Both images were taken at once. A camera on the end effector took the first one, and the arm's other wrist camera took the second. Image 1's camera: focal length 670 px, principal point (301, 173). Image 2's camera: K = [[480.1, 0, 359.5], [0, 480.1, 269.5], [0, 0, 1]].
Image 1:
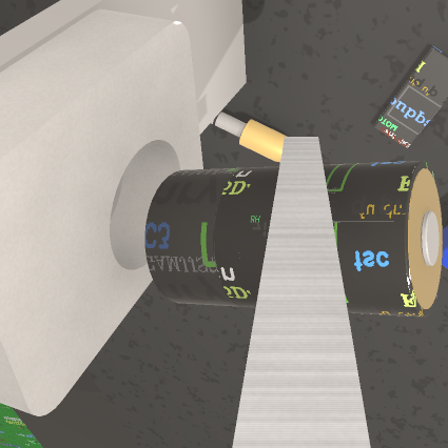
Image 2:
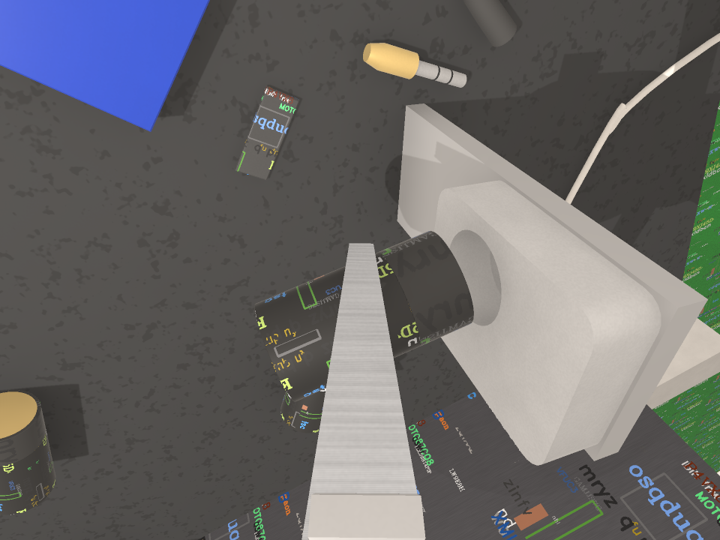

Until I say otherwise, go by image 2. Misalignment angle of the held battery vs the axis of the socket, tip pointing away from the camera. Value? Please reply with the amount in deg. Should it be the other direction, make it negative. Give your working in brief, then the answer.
If it were straight, the held battery would be seen about 63° from end-on
It's seen about 75° from end-on
Its rear end leans 75 - 63 = 12° further from the camera, so its tip points nearer to the camera
Final answer: -12
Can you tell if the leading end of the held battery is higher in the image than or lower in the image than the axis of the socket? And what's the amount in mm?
Higher, 2.0 mm
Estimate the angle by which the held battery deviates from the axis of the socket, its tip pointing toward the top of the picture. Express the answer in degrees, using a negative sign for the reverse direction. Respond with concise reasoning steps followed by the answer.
Tip at (449, 277)
50 mm back along its center line: (307, 338)
If it were straight, that would be at (300, 309)
The difference has a component of 30.4 px toward the bottom of the picture
At about 3.27 px/mm, that's 30.4 / 3.27 = 9.3 mm
Its rear end leans asin(9.3 / 50) = 11° that way, so its tip points toward the top of the picture
Final answer: 11
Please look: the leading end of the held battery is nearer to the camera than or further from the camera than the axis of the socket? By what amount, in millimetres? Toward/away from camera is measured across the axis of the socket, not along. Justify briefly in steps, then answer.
Image 2: tip at (449, 277), socket at (472, 278)
Image 1: tip at (184, 236), socket at (148, 204)
Let g be the gap along the axis, d the offset away from image 2's camera, and s the offset downward in image 2
s ≈ -2.0 mm
In image 2 it looks 7.1 mm out along the axis: 0.87 g + 0.49 d = 7.1
In image 1 it looks 5.3 mm across the axis (down is positive): -1.0 d - 0.06 s = 5.3
Solving: g = 11.1 mm, d = -5.2 mm
Final answer: Nearer, 5.2 mm
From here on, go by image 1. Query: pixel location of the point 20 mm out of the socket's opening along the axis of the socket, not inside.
(220, 222)
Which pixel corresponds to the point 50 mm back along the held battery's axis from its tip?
(377, 237)
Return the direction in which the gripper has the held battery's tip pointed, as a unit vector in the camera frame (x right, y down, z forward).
[-0.91, 0.03, 0.41]
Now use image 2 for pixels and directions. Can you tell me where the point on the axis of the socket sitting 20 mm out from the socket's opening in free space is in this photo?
(419, 289)
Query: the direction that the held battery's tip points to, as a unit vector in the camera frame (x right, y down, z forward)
[0.92, -0.39, 0.10]
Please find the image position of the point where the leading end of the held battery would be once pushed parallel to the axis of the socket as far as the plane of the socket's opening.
(478, 270)
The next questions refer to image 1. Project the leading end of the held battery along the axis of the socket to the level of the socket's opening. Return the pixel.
(145, 226)
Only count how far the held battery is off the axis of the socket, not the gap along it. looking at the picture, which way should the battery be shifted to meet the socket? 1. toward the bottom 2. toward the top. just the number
2
